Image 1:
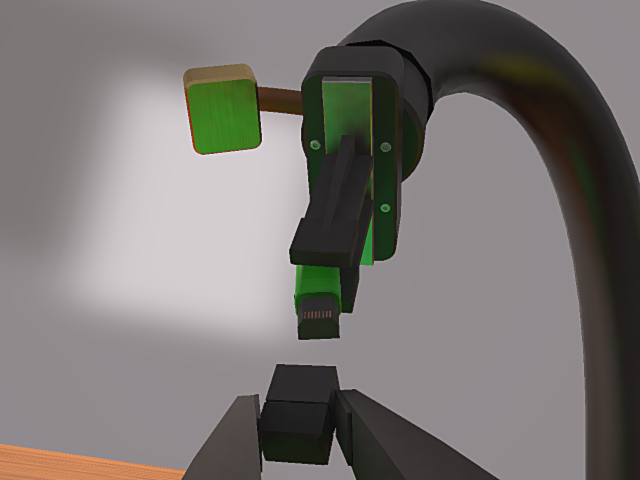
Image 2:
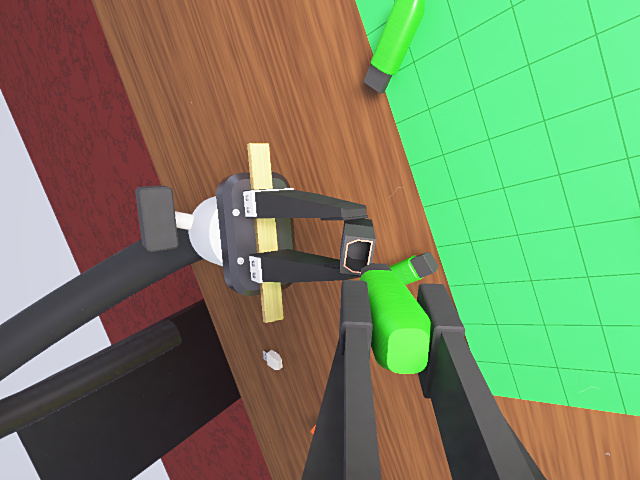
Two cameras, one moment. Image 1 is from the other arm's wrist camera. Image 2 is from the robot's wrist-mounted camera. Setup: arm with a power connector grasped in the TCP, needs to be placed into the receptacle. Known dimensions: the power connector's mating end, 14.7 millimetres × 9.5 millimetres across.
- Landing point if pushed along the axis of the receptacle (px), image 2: [368, 251]
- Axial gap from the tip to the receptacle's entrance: 27.0 mm
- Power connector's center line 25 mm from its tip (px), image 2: [385, 306]
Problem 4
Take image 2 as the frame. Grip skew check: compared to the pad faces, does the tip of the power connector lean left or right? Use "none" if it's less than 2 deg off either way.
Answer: Left
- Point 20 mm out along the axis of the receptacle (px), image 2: [359, 278]
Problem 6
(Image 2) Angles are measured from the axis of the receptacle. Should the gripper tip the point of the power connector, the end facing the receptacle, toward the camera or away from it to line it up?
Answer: Toward the camera
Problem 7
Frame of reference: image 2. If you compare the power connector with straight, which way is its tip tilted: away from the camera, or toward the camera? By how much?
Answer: Away from the camera, 10 degrees
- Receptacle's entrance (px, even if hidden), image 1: [309, 380]
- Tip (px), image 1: [318, 329]
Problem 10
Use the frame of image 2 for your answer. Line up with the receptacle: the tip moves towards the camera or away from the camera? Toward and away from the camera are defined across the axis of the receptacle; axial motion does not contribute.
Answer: Away
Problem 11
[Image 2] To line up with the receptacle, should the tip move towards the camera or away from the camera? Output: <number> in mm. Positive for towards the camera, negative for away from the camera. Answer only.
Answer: -1.7
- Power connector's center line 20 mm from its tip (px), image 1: [318, 295]
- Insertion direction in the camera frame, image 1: [-0.18, 0.58, -0.79]
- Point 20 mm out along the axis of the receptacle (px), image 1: [321, 334]
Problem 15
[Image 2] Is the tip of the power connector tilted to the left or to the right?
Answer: The tip is tilted to the left.
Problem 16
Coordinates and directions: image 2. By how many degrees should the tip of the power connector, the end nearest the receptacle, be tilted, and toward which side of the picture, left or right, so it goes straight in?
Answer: 6° to the right
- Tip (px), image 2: [372, 281]
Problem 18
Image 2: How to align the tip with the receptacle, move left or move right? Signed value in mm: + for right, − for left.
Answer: -4.9
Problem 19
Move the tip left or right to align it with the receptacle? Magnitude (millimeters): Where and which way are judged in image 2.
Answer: 4.9 mm left
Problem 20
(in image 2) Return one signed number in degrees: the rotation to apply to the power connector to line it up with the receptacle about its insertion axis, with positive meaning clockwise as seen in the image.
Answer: 5
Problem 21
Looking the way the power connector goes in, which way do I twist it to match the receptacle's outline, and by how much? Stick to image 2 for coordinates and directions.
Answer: Clockwise, 5°
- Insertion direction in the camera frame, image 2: [0.05, -0.39, 0.92]
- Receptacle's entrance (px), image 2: [357, 256]
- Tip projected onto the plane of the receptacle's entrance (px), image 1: [302, 389]
